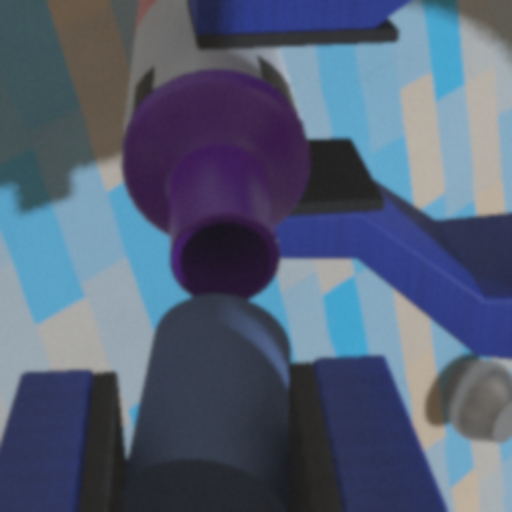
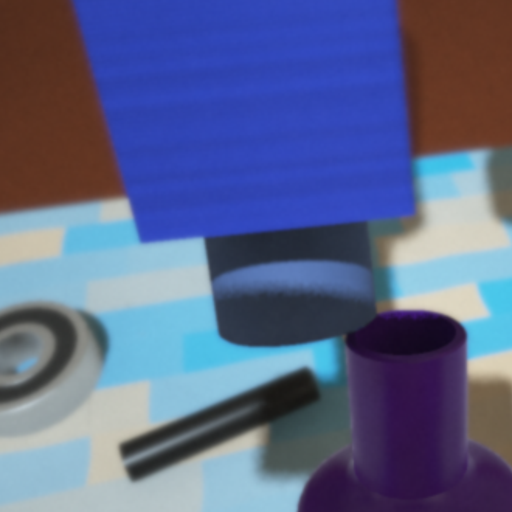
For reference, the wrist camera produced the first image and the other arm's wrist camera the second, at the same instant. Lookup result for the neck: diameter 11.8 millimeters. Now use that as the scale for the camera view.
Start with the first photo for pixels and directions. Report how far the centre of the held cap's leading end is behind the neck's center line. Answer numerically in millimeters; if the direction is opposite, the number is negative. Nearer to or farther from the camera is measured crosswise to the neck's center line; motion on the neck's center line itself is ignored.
10.1
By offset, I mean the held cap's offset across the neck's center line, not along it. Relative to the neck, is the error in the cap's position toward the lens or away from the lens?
Away from the lens
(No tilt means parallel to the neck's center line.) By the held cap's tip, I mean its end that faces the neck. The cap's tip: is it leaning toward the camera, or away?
toward
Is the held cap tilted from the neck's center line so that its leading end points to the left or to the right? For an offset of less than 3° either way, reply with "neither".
right
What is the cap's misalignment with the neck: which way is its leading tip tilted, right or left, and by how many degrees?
Right, 8 degrees
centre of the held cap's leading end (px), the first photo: (222, 346)
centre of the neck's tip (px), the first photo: (225, 261)
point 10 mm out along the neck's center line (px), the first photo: (231, 327)
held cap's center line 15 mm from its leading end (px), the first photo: (208, 471)
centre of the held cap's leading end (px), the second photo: (299, 323)
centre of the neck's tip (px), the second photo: (405, 332)
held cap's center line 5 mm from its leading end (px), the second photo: (293, 272)
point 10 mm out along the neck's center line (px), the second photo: (402, 231)
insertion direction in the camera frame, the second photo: [0.03, 0.95, 0.32]
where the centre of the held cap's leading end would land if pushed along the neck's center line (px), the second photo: (300, 334)
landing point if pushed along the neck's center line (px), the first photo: (221, 338)
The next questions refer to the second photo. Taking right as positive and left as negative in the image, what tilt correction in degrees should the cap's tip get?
-2°
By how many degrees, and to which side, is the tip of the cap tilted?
2° to the right
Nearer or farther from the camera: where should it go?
nearer
